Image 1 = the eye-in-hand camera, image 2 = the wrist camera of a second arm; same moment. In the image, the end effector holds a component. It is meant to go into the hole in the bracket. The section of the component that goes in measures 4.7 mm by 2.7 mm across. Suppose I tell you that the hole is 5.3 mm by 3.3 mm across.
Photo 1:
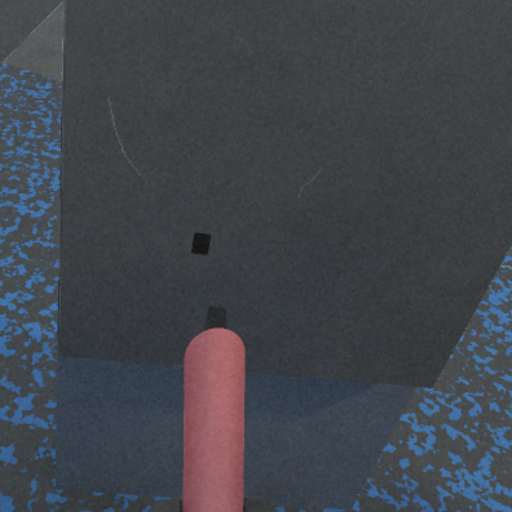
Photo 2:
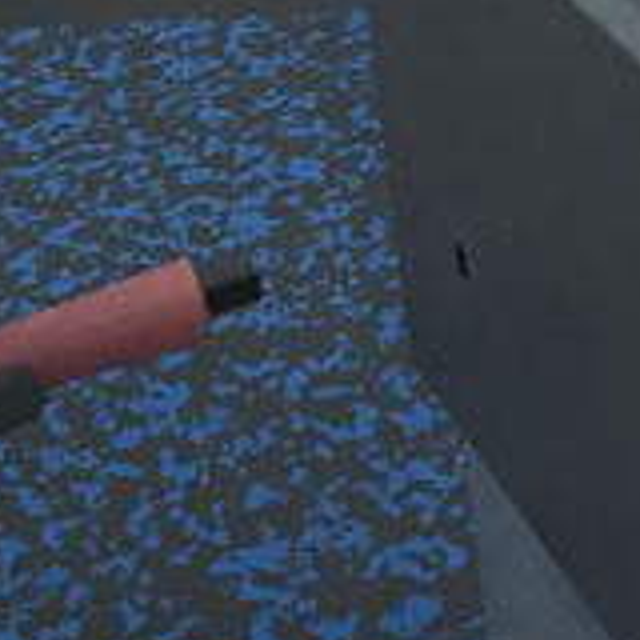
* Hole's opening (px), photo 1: x=201, y=244
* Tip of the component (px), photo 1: x=215, y=316
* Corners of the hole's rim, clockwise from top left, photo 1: x=194, y=232, x=211, y=234, x=207, y=255, x=190, y=253
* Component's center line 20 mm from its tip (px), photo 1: x=213, y=428
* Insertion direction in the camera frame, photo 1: [0.00, -0.61, 0.79]
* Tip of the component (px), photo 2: x=258, y=279
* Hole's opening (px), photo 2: x=461, y=262
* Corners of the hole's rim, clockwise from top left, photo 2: x=455, y=241, x=465, y=253, x=468, y=284, x=458, y=272
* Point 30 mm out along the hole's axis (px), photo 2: x=254, y=332
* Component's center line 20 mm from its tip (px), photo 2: x=107, y=330
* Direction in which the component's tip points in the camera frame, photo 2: [0.89, -0.30, 0.34]
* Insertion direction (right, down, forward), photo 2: [0.87, -0.29, 0.39]
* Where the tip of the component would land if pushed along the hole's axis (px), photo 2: x=457, y=214
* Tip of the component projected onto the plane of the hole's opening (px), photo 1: x=210, y=209
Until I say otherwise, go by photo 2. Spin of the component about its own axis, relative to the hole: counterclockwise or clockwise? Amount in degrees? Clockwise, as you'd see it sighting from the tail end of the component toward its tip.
1 degree clockwise
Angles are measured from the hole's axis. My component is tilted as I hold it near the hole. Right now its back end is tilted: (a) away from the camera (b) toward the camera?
a
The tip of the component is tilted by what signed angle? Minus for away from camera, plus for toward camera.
+3°
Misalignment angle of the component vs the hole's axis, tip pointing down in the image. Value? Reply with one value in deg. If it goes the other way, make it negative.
0
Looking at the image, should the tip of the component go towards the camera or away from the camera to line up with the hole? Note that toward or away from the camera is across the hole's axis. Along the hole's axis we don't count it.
Away
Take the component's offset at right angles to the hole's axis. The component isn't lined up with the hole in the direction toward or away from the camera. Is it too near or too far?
Too near
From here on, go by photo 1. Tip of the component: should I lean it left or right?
Left.
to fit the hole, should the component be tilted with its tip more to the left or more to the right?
left
